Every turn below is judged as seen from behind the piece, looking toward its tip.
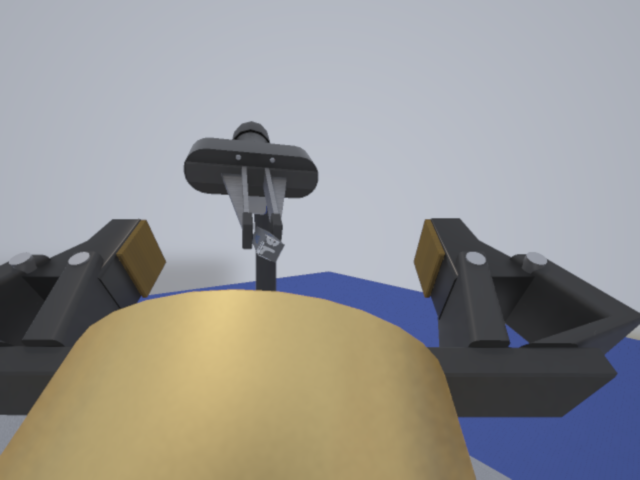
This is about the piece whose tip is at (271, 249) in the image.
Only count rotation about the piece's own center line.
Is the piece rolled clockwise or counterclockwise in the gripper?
counterclockwise
